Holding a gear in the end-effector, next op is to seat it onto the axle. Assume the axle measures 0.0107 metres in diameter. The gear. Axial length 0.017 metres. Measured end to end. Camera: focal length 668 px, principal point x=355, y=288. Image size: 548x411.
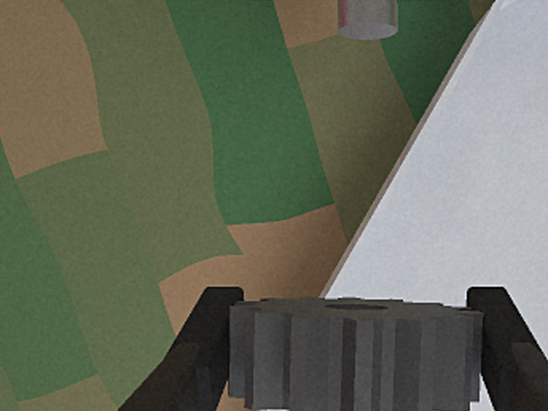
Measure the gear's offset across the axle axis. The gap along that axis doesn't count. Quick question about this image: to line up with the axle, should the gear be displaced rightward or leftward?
It should be displaced rightward.
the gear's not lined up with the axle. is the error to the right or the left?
to the left
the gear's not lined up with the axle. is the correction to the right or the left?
to the right
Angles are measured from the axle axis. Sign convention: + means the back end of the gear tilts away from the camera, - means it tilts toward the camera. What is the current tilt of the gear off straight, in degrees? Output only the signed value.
-1.8
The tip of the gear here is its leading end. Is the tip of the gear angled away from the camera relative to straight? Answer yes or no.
yes
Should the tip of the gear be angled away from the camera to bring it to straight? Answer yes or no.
no
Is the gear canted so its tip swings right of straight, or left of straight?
Right
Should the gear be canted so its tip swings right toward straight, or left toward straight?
Left
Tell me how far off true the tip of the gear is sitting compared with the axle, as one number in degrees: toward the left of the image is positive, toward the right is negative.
-2.6°
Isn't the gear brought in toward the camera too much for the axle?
No
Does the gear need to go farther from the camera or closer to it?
Closer to the camera, by 5 mm.
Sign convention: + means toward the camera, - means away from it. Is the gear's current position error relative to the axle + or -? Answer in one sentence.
The error is -.
